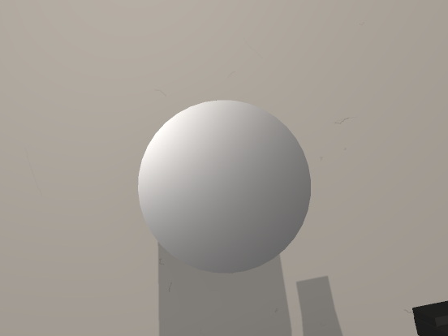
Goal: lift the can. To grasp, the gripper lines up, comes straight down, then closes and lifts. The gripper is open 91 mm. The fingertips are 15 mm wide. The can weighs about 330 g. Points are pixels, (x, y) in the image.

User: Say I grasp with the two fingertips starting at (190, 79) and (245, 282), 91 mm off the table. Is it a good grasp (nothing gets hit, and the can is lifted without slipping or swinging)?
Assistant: Yes
